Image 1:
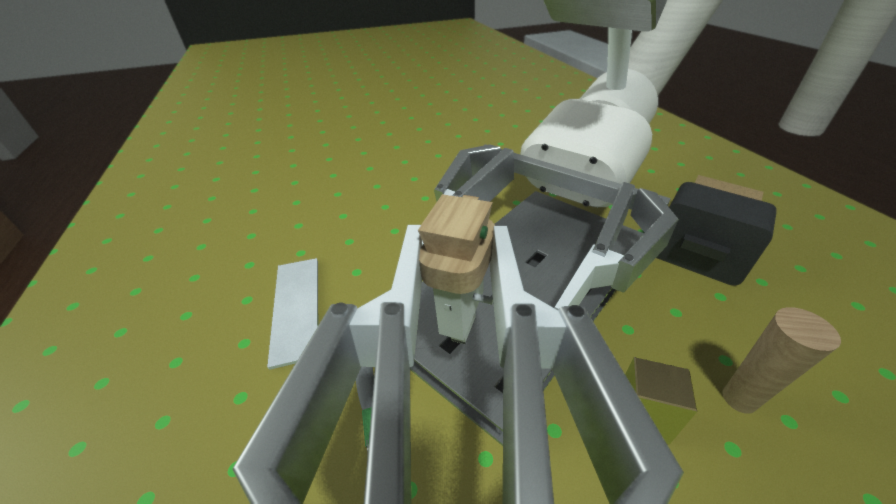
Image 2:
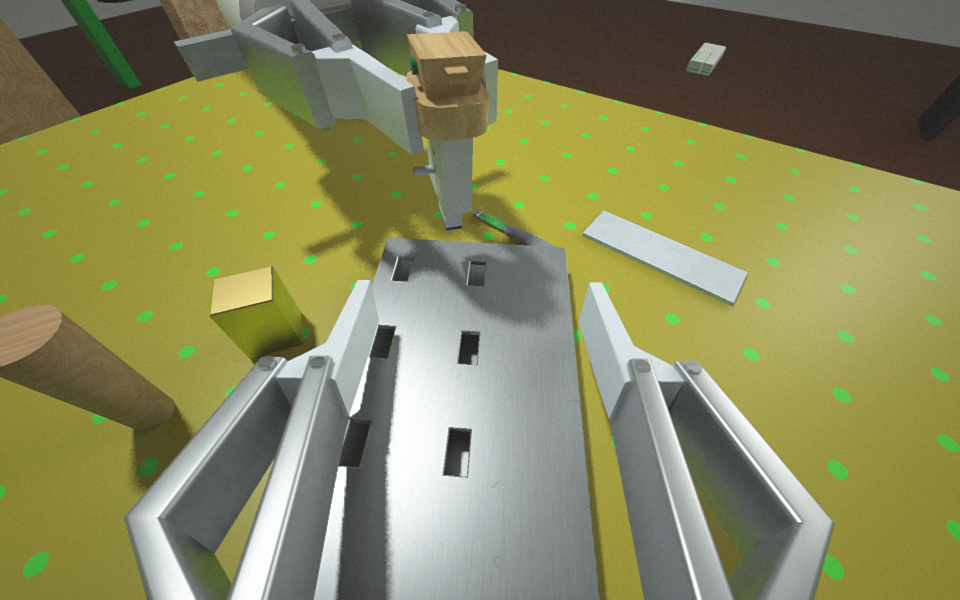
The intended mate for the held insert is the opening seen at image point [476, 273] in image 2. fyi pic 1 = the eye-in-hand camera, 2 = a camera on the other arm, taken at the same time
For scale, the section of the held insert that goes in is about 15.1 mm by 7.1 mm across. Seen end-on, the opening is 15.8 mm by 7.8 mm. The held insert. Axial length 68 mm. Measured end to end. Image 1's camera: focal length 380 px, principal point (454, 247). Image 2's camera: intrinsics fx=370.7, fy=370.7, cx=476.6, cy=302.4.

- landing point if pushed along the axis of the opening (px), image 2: (453, 261)
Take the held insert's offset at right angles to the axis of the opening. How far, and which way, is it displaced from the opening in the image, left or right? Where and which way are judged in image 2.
11.7 mm left
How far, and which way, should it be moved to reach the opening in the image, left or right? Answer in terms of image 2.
11.7 mm right
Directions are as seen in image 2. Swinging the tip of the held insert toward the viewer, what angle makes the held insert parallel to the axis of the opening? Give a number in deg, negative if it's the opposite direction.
-1
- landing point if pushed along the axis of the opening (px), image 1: (463, 361)
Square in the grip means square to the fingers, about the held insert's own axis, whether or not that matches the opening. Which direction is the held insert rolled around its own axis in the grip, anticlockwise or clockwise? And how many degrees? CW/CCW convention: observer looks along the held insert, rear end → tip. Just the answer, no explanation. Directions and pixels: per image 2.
clockwise, 20 deg
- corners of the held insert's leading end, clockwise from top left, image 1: (461, 317), (474, 320), (465, 344), (451, 340)
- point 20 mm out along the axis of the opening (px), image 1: (453, 316)
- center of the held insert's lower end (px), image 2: (450, 220)
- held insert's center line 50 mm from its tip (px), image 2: (446, 104)
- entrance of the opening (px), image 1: (454, 339)
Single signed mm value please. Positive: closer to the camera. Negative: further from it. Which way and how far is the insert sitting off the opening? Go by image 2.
-8.4
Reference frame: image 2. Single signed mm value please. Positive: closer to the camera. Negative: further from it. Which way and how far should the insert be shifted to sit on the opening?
8.4
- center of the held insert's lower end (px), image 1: (463, 330)
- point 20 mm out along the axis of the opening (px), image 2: (477, 243)
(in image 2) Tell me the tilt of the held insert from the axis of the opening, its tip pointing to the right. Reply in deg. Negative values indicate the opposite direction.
-1
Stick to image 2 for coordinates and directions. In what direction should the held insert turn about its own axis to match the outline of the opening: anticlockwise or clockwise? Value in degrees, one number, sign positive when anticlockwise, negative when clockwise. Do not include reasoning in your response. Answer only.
-20
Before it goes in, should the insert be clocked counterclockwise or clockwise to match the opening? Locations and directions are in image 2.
clockwise
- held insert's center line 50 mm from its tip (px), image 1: (458, 252)
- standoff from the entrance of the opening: 26.4 mm
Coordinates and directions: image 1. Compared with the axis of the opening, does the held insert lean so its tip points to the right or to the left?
right
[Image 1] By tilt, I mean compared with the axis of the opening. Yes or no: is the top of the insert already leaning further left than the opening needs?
yes
